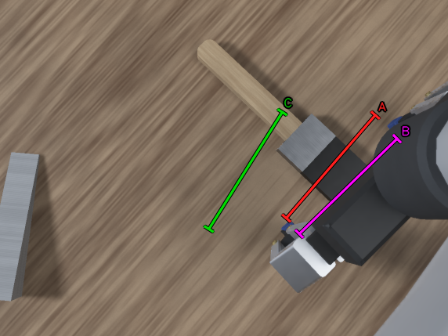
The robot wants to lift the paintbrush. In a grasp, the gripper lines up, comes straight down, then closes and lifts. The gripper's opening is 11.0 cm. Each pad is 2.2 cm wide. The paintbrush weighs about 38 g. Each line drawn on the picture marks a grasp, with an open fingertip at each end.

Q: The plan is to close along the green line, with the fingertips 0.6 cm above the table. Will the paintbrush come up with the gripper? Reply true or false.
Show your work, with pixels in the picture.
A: Open fingertips: [208, 229] and [282, 112]
Way in: a finger hits the paintbrush at [271, 102].
Answer: false
